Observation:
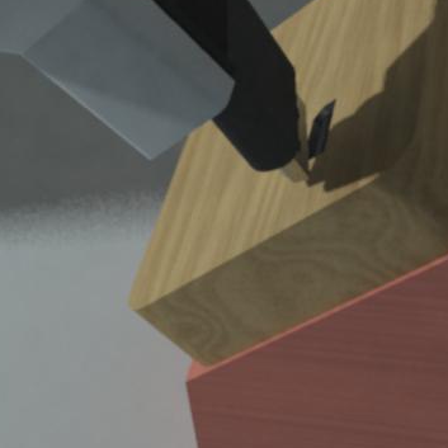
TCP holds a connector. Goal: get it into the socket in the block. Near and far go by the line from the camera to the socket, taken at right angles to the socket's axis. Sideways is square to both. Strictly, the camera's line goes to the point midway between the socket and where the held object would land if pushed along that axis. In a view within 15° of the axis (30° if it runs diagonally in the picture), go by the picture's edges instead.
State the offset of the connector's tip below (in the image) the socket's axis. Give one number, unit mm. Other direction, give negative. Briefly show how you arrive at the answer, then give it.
Leading end at (295, 146), socket at (319, 131)
Gap along the axis ≈ 4.3 mm
Pushed straight in, it lands at (312, 163)
Its miss has a component of 27.5 px toward the bottom of the picture
Scale that way ≈ 6.14 px/mm
Offset = 27.5 / 6.14 = 4.5 mm
So: +4.5
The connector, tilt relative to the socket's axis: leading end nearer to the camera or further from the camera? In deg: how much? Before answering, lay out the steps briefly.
If it were straight, the connector would be seen about 67° from end-on
It's seen about 39° from end-on
Its back end leans 67 - 39 = 28° nearer to the camera, so its leading end points further from the camera
So: 28° further
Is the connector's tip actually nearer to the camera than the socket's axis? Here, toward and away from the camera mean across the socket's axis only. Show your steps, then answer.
Leading end at (295, 146), socket at (319, 131)
Gap along the axis ≈ 4.3 mm
Pushed straight in, it lands at (312, 163)
Its miss has a component of 17.9 px nearer to the camera
Scale that way ≈ 2.39 px/mm
Offset = 17.9 / 2.39 = 7.5 mm
So: Yes
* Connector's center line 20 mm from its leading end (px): (243, 77)
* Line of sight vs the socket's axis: 67°
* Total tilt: 29°
